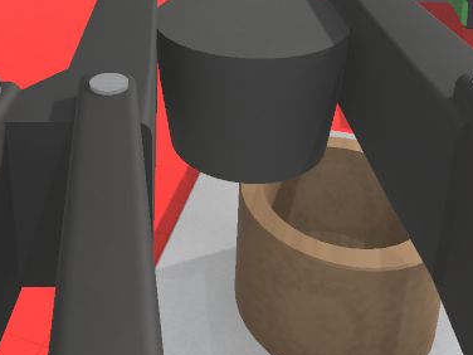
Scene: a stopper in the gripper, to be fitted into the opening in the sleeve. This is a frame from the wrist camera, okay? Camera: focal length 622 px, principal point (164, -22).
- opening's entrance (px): (342, 191)
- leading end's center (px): (247, 135)
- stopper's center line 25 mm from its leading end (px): (250, 17)
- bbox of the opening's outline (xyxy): [262, 146, 427, 249]
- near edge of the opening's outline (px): (344, 247)
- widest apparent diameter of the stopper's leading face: 155 px
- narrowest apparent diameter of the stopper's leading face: 85 px
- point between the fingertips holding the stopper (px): (241, 21)
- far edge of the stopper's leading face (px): (255, 98)
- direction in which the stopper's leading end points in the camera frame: [0.02, 0.95, 0.32]
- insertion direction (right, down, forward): [0.00, 0.95, 0.31]
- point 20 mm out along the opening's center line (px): (351, 111)
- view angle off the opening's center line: 54°
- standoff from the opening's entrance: 20 mm
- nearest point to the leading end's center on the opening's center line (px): (350, 113)
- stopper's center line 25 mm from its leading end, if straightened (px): (252, 17)
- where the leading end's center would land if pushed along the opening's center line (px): (243, 217)
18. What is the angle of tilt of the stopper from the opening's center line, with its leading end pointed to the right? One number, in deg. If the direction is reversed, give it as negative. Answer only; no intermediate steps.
1
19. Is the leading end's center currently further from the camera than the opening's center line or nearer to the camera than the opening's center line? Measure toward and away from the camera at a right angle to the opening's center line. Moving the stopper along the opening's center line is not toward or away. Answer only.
nearer
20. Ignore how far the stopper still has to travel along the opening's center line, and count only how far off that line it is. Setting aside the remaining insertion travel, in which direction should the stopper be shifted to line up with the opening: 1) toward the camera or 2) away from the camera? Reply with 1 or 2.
2
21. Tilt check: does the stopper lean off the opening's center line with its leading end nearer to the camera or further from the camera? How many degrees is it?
0°
